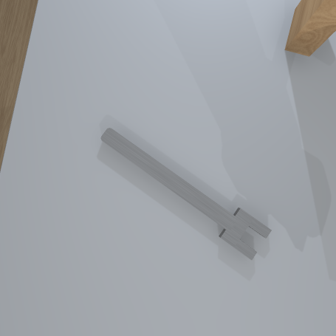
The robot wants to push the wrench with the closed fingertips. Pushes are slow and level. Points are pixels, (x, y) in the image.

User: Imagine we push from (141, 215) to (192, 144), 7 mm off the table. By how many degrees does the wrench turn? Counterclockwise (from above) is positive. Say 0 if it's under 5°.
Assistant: -34
